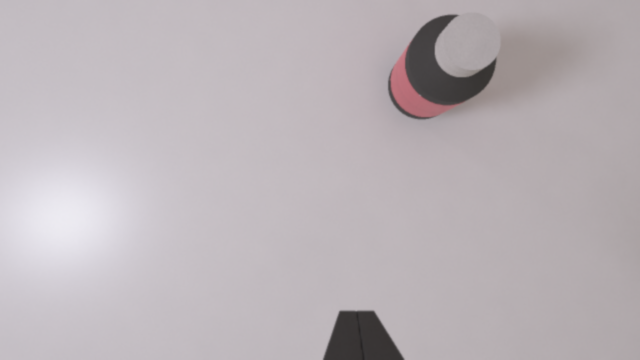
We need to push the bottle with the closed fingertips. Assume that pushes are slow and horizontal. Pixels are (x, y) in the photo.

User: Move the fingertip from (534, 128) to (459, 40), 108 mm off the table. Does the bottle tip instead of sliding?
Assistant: Yes
